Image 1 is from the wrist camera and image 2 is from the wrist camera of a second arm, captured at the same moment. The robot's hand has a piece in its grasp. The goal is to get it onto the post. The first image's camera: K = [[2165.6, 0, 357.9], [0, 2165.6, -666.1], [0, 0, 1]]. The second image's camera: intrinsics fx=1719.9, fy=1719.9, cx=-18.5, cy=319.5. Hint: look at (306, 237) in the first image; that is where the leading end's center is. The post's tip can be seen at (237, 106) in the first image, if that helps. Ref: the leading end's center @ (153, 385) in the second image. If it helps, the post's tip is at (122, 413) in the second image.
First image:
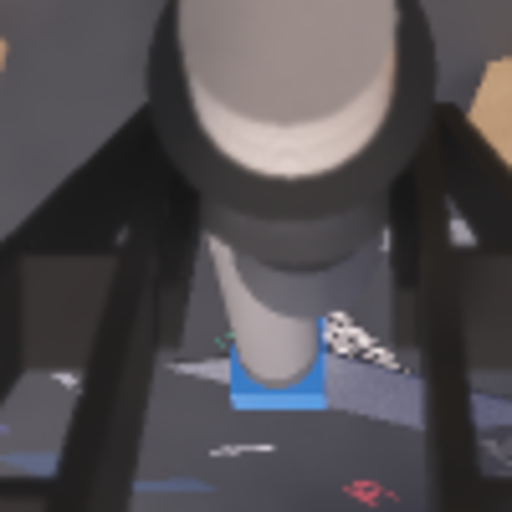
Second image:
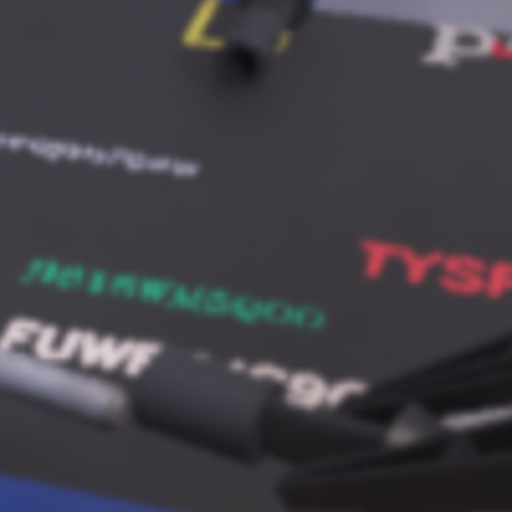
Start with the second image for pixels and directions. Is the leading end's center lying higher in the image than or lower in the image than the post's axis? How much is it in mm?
5.5 mm higher
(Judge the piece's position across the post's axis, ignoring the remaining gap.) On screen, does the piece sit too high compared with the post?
Yes
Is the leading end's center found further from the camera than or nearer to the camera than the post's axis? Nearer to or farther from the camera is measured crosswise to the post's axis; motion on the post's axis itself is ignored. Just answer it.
Nearer
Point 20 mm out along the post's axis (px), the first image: (226, 40)
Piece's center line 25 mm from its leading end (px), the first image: (300, 163)
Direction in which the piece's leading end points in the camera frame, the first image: [0.00, 0.57, 0.83]
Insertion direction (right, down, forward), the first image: [0.00, 0.57, 0.83]
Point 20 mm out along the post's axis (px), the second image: (239, 454)
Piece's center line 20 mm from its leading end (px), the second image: (278, 428)
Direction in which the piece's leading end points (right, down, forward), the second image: [-0.85, -0.29, 0.44]
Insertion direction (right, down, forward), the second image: [-0.85, -0.29, 0.44]
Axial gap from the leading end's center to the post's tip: 8.3 mm
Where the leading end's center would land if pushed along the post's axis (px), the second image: (103, 368)
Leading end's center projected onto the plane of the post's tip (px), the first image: (308, 258)
